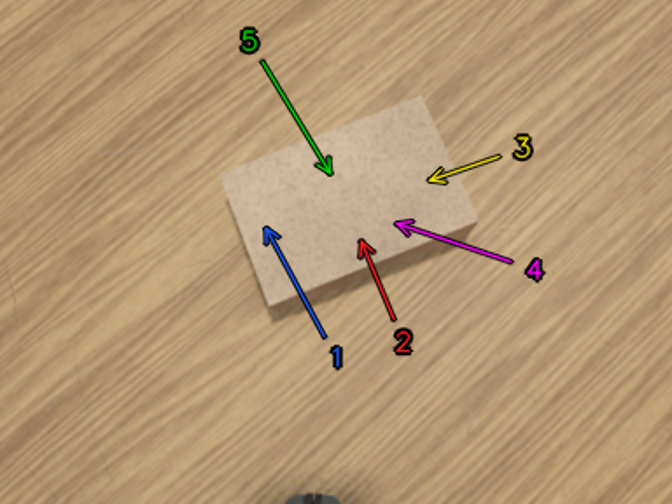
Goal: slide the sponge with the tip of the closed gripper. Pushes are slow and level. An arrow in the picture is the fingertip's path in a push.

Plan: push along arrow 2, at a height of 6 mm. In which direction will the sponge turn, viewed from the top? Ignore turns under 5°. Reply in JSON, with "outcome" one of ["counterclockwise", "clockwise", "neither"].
{"outcome": "neither"}
